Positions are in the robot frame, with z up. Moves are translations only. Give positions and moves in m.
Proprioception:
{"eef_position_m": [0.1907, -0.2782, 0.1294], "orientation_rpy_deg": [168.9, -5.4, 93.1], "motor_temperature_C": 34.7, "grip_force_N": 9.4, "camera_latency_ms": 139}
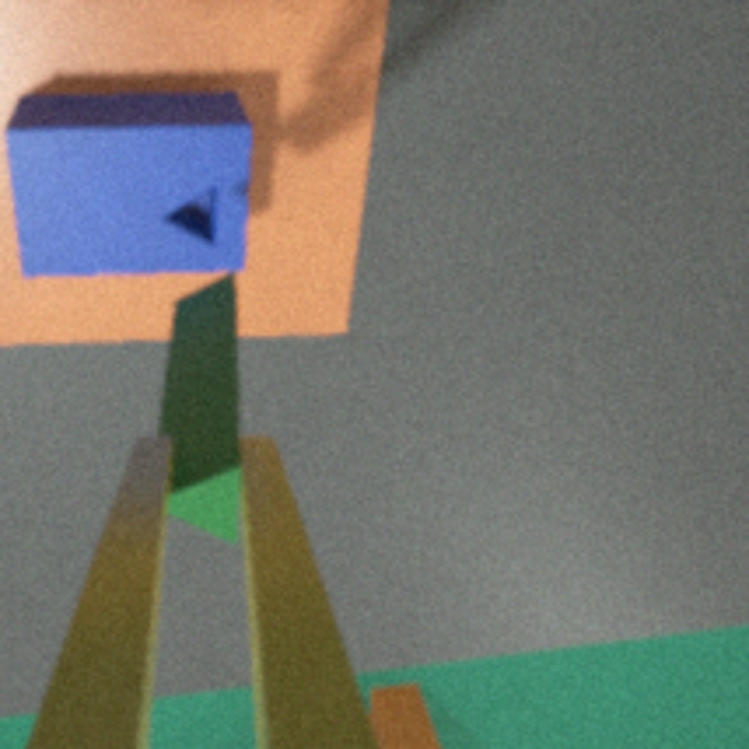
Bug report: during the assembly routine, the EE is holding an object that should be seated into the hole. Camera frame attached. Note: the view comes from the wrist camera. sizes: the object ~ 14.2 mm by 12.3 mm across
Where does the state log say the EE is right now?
[0.1907, -0.2782, 0.1294]
